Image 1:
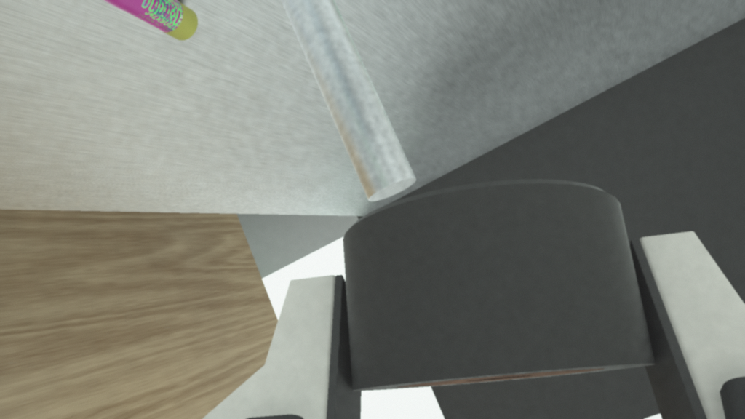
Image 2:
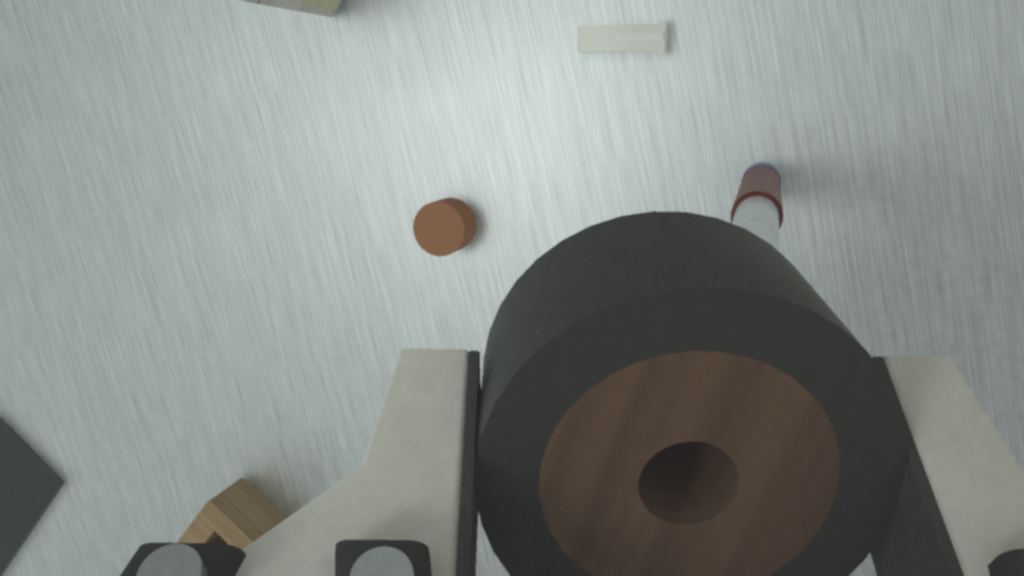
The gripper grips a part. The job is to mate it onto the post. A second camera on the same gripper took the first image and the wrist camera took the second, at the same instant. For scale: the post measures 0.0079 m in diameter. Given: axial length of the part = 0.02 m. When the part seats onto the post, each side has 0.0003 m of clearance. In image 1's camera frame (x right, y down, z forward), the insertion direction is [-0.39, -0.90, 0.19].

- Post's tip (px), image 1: [392, 190]
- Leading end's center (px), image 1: [476, 225]
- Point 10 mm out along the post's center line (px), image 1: [419, 250]
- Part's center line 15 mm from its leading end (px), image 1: [492, 337]
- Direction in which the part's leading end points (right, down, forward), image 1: [-0.08, -0.95, 0.31]
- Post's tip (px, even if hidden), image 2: [746, 293]
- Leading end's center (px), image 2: [652, 370]
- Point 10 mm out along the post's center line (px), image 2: [743, 315]
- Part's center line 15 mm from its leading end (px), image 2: [677, 450]
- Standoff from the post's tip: 10.8 mm
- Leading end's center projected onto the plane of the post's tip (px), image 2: [664, 342]
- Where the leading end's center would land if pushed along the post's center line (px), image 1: [443, 155]
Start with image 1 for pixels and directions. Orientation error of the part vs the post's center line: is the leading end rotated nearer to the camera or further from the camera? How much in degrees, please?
10° further
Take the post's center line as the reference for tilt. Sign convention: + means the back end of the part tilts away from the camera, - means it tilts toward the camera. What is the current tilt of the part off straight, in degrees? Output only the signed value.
-10
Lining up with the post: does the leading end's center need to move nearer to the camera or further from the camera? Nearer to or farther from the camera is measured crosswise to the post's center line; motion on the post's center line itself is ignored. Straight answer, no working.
Further
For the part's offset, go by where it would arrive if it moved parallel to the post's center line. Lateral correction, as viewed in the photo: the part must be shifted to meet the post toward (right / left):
Left
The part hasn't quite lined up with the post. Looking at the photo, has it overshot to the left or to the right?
It has overshot to the right.
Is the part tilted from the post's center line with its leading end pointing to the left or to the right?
Right
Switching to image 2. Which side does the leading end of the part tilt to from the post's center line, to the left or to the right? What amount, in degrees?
19° left
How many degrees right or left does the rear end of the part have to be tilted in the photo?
19° left.
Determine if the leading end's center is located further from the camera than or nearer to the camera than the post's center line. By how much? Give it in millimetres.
8.6 mm further
